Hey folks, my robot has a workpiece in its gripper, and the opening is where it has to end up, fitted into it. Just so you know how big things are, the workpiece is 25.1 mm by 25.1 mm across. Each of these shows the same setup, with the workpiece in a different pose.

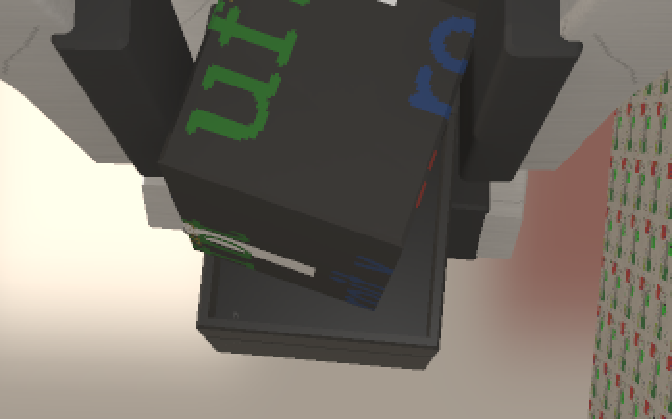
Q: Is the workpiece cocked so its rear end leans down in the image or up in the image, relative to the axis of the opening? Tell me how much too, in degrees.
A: 0 deg
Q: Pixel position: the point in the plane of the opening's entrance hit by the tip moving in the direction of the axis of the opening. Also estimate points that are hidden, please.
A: [315, 199]
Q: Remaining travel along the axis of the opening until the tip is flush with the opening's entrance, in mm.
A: Hard to tell when looking along the axis: roughly 0 to 11 mm. A look from the side would help.

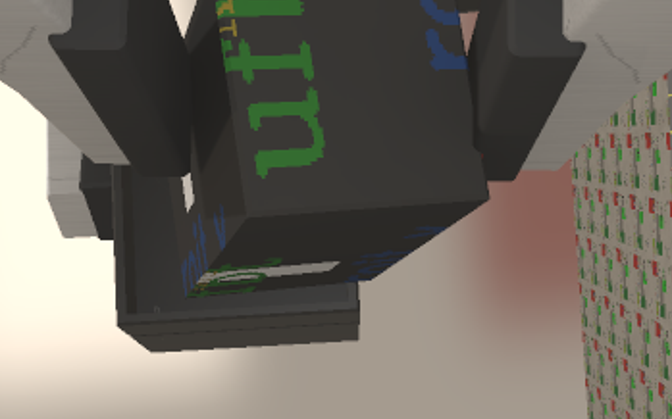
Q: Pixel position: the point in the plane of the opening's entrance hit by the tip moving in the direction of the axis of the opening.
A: [268, 205]
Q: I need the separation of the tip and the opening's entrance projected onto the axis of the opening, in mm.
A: 4 mm

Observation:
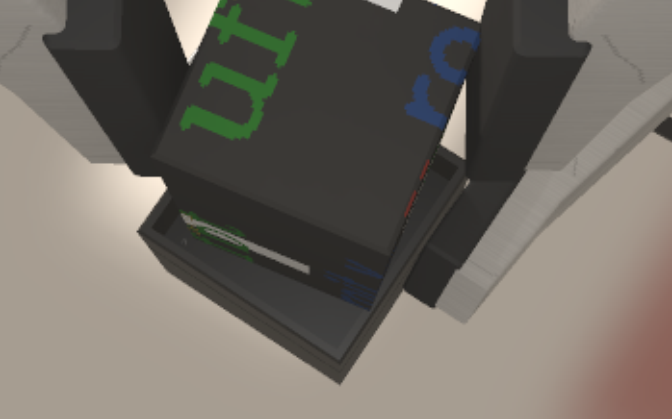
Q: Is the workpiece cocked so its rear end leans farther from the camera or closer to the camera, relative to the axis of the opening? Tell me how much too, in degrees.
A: closer, 2 deg
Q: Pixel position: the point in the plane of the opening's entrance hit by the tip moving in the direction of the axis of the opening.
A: [319, 193]
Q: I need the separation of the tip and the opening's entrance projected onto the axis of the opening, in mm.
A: 2 mm

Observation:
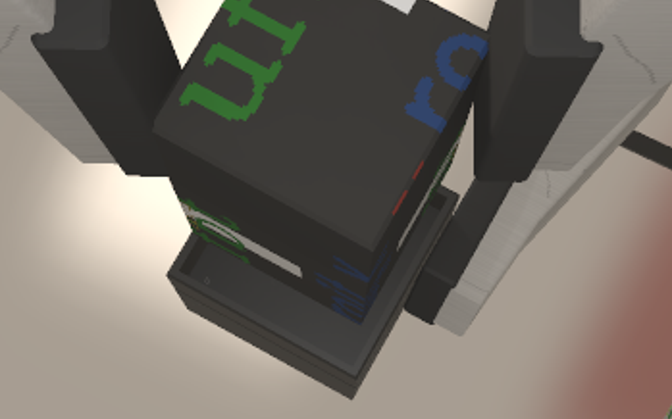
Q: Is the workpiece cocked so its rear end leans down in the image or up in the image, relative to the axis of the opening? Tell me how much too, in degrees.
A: 0 deg
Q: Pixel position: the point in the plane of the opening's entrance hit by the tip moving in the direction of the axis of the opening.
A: [323, 239]
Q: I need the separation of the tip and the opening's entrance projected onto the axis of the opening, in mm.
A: 20 mm

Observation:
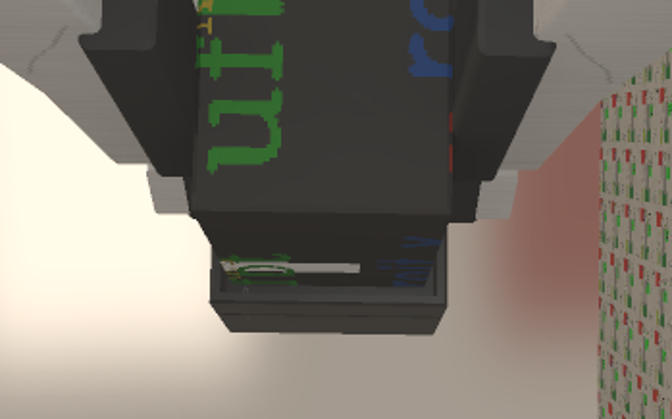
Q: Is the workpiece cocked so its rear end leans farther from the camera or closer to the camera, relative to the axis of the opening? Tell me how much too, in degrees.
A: closer, 1 deg
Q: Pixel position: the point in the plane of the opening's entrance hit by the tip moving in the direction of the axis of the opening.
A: [331, 206]
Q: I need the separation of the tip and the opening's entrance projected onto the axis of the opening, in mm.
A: 6 mm
